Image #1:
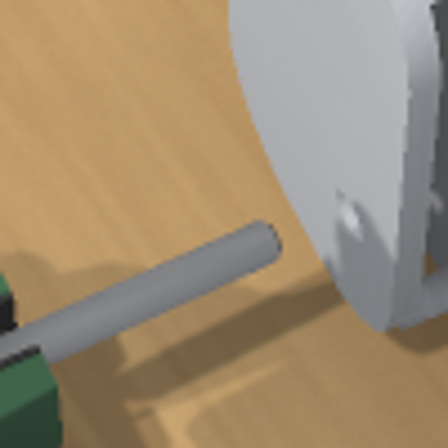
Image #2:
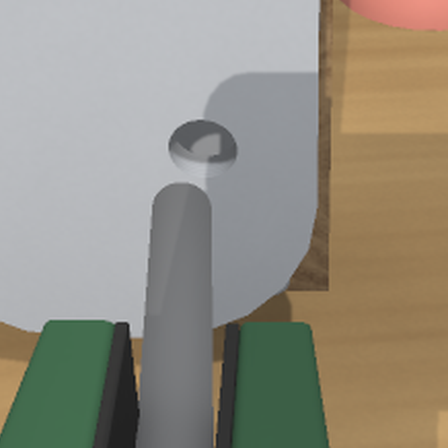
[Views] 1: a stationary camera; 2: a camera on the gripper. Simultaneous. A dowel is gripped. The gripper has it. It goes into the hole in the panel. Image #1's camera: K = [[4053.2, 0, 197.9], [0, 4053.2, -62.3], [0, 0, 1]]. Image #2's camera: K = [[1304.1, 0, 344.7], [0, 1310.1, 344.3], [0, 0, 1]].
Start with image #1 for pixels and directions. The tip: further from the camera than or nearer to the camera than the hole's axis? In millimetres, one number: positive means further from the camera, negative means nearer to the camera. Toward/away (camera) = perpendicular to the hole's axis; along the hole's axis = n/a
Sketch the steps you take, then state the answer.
Image #1: tip at [272, 238], hole at [349, 216]
Image #2: tip at [182, 205], hole at [202, 149]
Let g be the gap along the axis, d the offset away from image #1's camera, and s the offset downward in image #1
s ≈ -1.3 mm
In image #1 it looks 9.6 mm out along the axis: 0.98 g + 0.22 d = 9.6
In image #2 it looks 5.4 mm out along the axis: 0.56 g + 0.8 d + 0.2 s = 5.4
Solving: g = 9.7 mm, d = 0.3 mm
Answer: +0.3
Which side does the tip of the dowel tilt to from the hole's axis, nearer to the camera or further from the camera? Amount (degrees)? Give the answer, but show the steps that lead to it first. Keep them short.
If it were straight, the dowel would be seen about 79° from end-on
It's seen about 69° from end-on
Its tail end leans 79 - 69 = 10° nearer to the camera, so its tip points further from the camera
Answer: Further, 10 degrees
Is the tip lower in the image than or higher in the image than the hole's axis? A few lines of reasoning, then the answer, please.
Tip at [272, 238], hole at [349, 216]
Gap along the axis ≈ 9.8 mm
Pushed straight in, it lands at [345, 206]
Its miss has a component of 10.6 px toward the top of the picture
Scale that way ≈ 8.29 px/mm
Offset = 10.6 / 8.29 = 1.3 mm
Answer: Higher
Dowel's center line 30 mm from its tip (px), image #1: [56, 336]
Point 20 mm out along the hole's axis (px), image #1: [200, 281]
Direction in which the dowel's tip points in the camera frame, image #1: [0.86, -0.36, 0.37]
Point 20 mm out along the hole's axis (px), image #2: [186, 277]
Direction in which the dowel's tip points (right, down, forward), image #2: [-0.09, -0.55, 0.83]
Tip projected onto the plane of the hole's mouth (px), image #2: [190, 146]
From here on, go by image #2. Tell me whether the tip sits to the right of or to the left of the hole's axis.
Left
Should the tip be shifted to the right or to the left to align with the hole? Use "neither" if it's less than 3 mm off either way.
neither
